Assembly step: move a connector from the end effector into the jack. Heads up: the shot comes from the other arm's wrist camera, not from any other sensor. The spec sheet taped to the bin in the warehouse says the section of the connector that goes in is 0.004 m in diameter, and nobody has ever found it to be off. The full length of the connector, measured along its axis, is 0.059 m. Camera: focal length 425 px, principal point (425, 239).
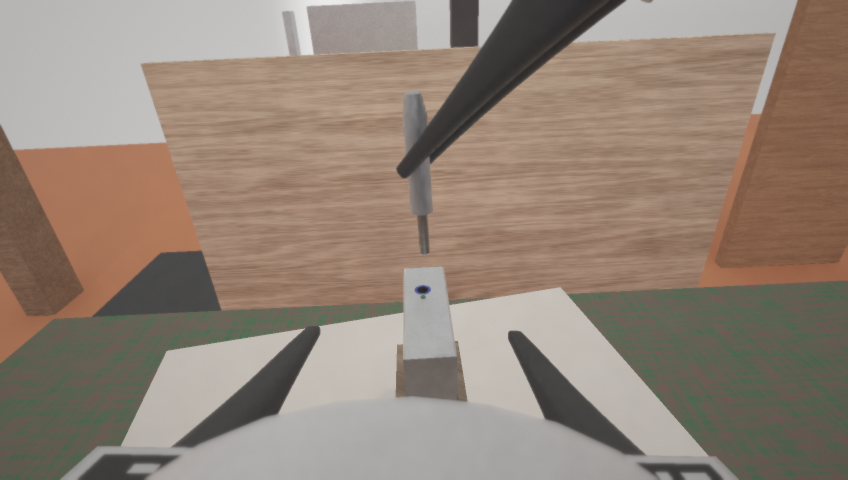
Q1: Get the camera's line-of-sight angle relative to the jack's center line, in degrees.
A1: 56
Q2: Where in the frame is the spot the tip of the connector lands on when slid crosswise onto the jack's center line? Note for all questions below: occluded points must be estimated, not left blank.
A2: (420, 256)
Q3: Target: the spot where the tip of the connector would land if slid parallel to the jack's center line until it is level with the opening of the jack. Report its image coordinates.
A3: (426, 285)
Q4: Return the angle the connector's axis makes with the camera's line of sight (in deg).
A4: 59
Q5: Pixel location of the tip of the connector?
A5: (424, 253)
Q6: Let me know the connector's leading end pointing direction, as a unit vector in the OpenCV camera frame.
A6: [0.06, 0.87, 0.49]
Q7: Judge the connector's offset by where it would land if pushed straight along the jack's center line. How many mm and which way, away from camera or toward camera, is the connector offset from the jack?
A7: 2.7 mm away from the camera.
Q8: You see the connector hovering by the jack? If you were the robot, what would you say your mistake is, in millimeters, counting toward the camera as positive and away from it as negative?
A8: -2.7 mm
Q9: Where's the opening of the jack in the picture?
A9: (422, 289)
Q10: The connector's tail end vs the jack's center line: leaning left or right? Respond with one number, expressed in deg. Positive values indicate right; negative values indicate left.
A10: -1
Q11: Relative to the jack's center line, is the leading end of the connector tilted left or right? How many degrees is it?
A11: 1 degree right
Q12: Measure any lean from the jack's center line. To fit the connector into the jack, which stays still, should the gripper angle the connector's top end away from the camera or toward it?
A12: Angle the top end 2 degrees away from the camera.
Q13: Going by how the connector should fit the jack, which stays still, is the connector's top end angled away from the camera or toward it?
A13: The top end is angled 2 degrees toward the camera.
